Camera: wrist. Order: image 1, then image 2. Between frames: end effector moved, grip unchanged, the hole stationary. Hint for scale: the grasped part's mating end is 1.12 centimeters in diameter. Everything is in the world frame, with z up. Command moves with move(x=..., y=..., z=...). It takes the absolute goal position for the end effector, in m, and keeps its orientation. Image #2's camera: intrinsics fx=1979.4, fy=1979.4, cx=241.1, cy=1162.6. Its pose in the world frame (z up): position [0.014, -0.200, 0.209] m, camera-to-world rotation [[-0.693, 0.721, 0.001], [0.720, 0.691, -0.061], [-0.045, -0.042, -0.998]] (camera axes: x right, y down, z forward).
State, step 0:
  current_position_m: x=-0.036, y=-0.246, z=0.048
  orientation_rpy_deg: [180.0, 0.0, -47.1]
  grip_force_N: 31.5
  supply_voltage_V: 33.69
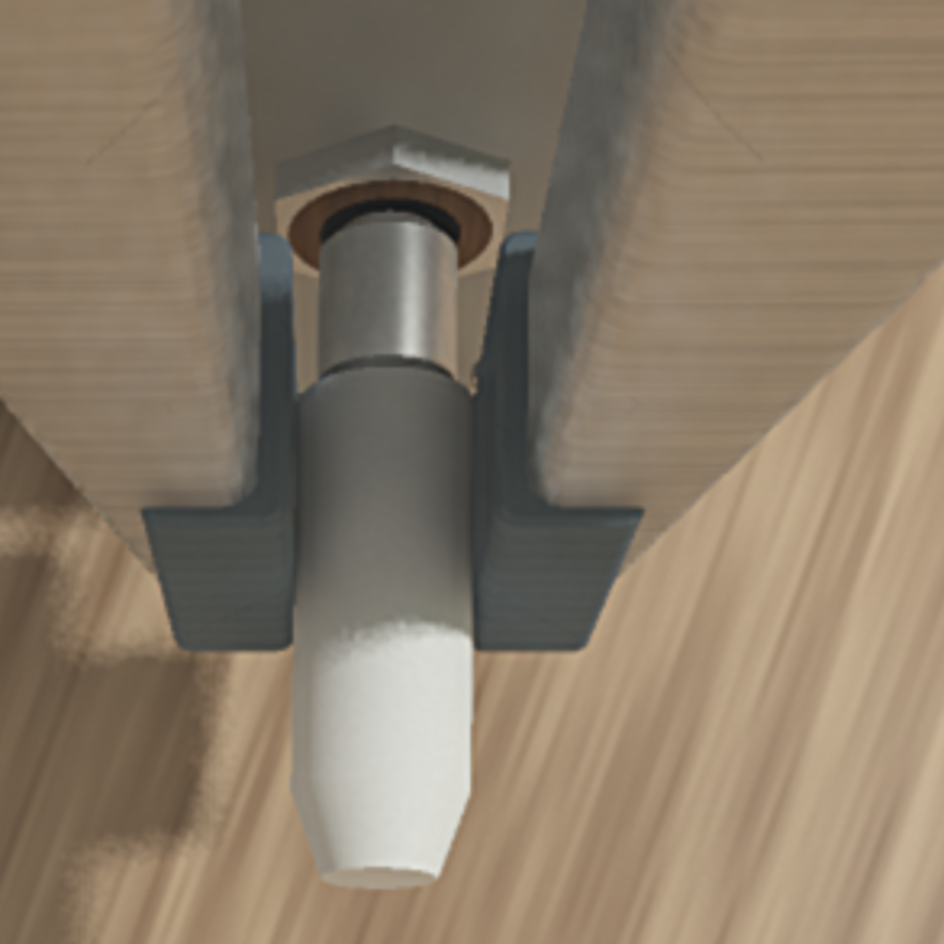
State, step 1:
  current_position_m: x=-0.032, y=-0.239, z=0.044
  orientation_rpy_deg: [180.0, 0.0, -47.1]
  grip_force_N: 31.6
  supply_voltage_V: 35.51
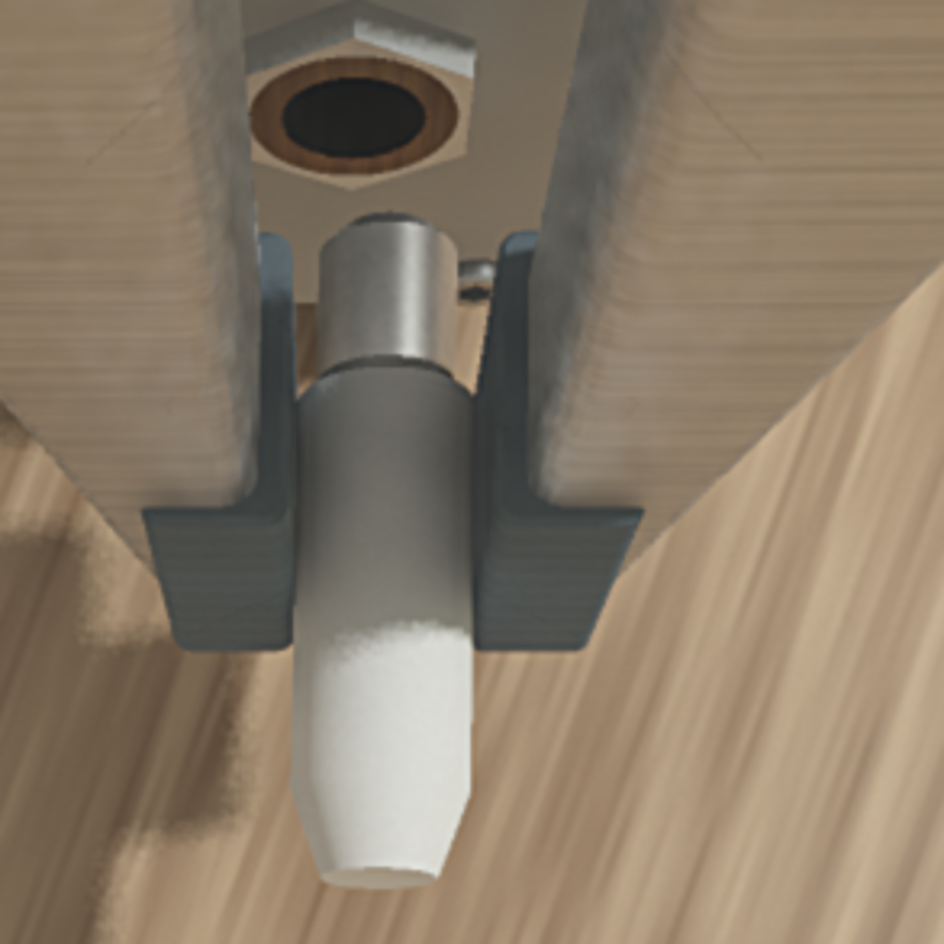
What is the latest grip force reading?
31.6 N
